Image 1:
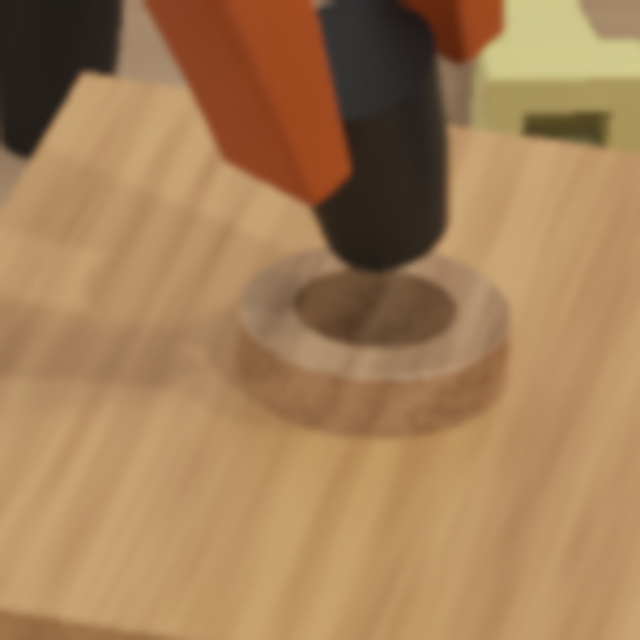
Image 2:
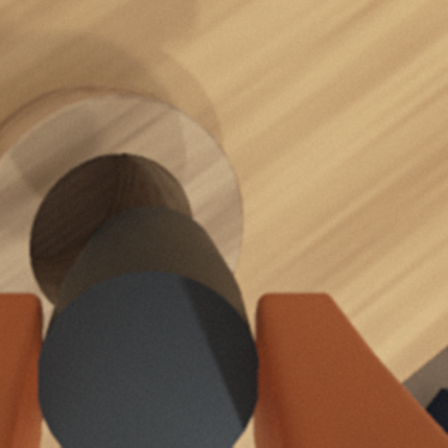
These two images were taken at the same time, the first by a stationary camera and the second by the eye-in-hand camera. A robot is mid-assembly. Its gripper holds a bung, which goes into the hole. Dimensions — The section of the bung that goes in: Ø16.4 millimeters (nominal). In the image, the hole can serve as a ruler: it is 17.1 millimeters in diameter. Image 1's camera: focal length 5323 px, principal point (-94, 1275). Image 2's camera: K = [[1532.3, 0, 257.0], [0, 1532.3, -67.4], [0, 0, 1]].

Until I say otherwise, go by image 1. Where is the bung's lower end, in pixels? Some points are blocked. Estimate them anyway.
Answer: (387, 225)
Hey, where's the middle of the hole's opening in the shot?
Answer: (375, 307)
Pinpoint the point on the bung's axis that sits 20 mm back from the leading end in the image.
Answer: (355, 84)
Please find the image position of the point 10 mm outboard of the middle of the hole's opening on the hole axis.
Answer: (381, 221)
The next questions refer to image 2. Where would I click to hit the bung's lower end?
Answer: (150, 273)
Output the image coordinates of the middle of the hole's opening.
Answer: (113, 238)
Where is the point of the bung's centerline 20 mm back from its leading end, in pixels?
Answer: (149, 360)
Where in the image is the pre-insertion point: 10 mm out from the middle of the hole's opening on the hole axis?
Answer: (149, 267)
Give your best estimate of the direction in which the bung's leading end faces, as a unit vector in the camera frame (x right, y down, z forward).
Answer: [-0.06, -0.13, 0.99]
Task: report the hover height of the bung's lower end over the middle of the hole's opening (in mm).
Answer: 9.7 mm
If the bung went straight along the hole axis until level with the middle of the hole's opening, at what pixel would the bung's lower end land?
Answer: (115, 245)
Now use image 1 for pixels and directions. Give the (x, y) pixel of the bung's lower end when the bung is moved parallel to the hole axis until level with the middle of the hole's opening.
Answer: (381, 309)
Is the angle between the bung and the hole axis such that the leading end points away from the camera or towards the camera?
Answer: away
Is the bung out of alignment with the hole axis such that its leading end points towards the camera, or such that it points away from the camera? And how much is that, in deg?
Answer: away, 17°
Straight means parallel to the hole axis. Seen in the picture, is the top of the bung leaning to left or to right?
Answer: left
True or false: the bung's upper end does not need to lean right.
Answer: false
